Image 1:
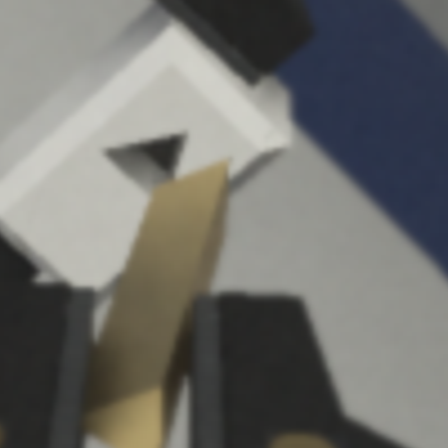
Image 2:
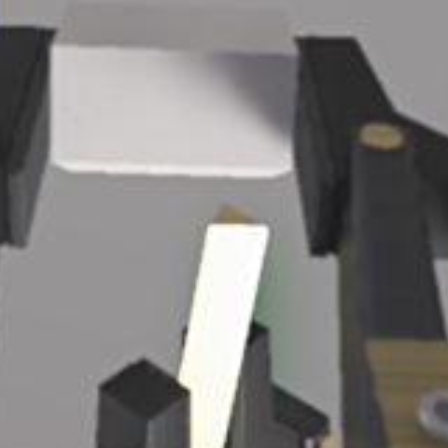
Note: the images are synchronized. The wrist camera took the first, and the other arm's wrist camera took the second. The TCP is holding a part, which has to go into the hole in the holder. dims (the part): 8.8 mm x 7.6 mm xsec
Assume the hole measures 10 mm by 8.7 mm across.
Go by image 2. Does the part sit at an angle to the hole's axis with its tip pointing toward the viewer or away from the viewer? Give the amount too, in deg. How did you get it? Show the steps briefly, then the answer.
Tip at (233, 218)
30 mm back along its center line: (198, 393)
If it were straight, that would be at (224, 390)
The difference has a component of 6.6 px toward the viewer
At about 4.45 px/mm, that's 6.6 / 4.45 = 1.5 mm
Its back end leans asin(1.5 / 30) = 3° that way, so its tip points away from the viewer
Answer: Away, 3°
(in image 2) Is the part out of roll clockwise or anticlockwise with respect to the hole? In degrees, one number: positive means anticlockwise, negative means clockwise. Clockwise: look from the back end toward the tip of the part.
14
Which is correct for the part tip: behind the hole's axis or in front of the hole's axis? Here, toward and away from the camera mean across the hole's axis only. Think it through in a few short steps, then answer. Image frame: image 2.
Image 2: tip at (233, 218), hole at (196, 151)
Image 1: tip at (203, 192), hole at (150, 164)
Let g be the gap along the axis, d the offset away from image 2's camera, and s the offset to the right in image 2
s ≈ 5.8 mm
In image 2 it looks 9.6 mm out along the axis: 0.9 g - 0.44 d + 0.01 s = 9.6
In image 1 it looks 5.7 mm across the axis (right is positive): 0.81 d + 0.58 s = 5.7
Solving: g = 12.0 mm, d = 2.9 mm
Answer: Behind
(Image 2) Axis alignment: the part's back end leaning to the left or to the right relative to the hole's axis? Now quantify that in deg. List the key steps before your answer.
Tip at (233, 218)
30 mm back along its center line: (198, 393)
If it were straight, that would be at (224, 390)
The difference has a component of 25.5 px to the left
At about 6.42 px/mm, that's 25.5 / 6.42 = 4.0 mm
Its back end leans asin(4.0 / 30) = 8° that way, so its tip points to the right
Answer: Left, 8°
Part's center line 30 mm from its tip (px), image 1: (149, 362)
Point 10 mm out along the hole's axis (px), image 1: (145, 204)
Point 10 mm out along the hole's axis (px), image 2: (194, 213)
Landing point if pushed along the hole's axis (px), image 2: (237, 144)
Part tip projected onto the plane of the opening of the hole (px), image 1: (205, 146)
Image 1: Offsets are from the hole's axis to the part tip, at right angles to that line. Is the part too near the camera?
Yes
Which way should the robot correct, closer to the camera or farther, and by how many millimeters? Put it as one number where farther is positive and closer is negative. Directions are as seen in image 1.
+2.9 mm
